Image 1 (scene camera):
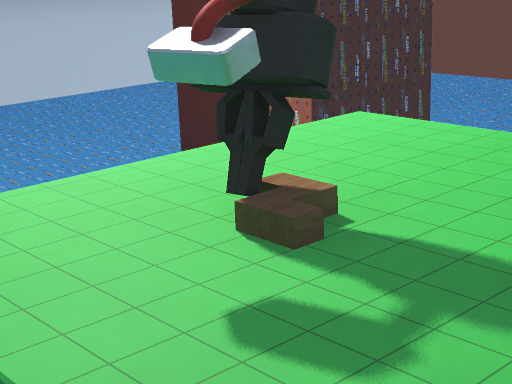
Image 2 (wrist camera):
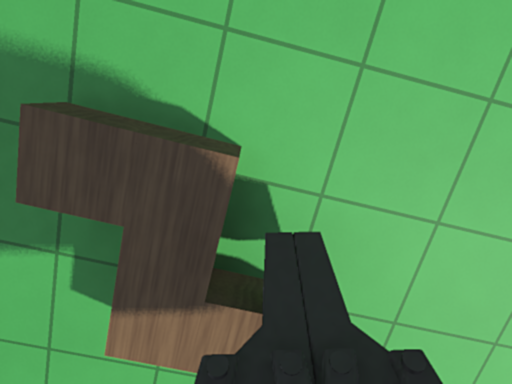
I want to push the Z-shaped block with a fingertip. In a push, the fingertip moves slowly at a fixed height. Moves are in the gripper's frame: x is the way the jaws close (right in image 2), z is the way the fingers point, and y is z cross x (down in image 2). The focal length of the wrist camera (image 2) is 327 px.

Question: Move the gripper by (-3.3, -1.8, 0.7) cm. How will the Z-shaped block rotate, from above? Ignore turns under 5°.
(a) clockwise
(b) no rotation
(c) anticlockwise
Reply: c

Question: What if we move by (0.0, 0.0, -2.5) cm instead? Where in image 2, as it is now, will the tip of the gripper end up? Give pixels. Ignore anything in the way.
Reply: (301, 322)
